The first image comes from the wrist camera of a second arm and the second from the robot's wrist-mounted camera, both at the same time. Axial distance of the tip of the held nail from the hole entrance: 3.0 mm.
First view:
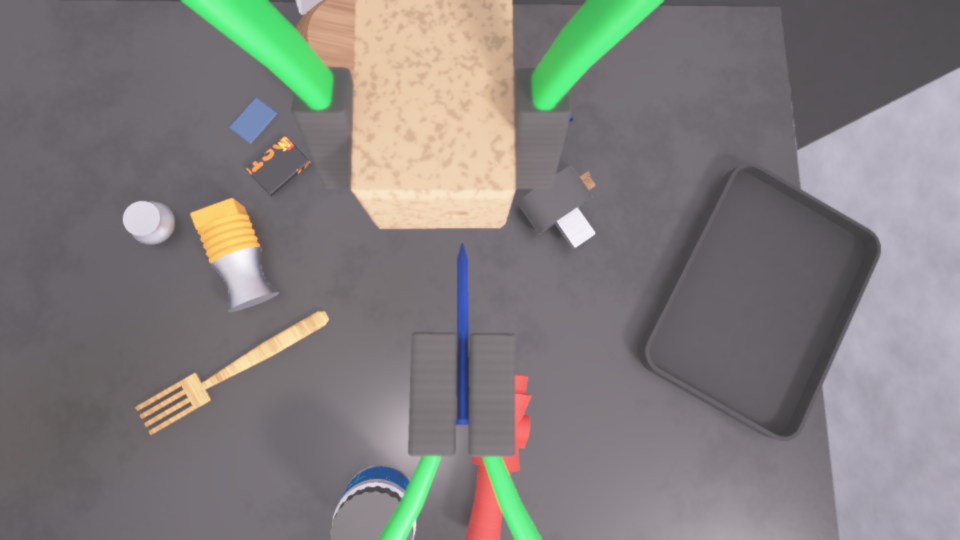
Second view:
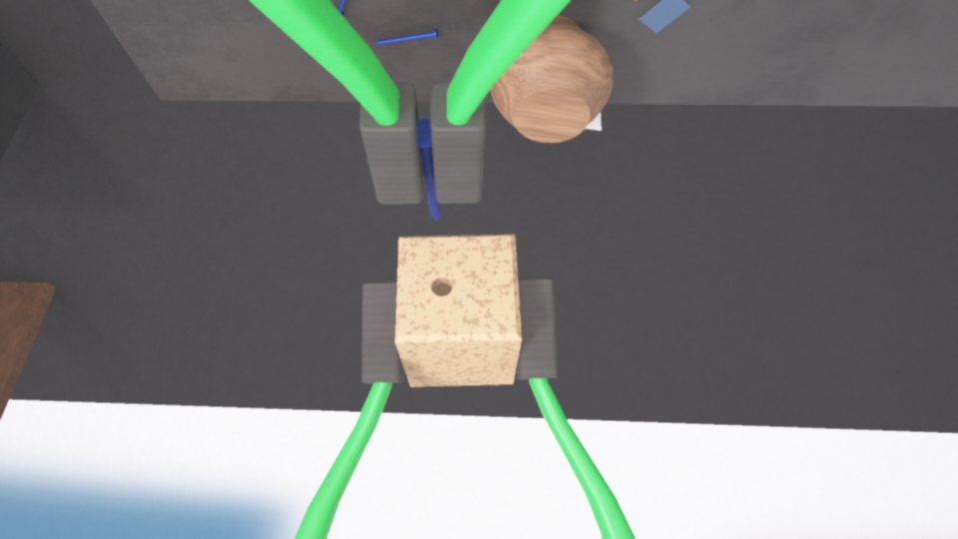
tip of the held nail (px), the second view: (436, 219)
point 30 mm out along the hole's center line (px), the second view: (435, 226)
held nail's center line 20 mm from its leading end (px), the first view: (462, 322)

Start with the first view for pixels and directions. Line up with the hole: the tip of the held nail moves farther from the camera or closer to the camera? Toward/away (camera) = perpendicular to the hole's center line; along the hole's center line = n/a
closer

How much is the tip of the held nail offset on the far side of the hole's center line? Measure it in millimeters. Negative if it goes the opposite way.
+18
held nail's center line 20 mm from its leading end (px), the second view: (431, 185)
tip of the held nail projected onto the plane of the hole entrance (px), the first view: (462, 231)

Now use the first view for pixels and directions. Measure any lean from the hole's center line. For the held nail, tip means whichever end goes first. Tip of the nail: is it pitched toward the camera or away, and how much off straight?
Away, 8°

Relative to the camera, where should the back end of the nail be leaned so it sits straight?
Away from the camera
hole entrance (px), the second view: (442, 285)
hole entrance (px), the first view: (455, 214)
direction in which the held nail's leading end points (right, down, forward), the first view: [-0.01, -0.96, 0.27]
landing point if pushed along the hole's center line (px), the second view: (437, 225)
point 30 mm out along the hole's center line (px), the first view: (456, 352)
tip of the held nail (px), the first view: (462, 243)
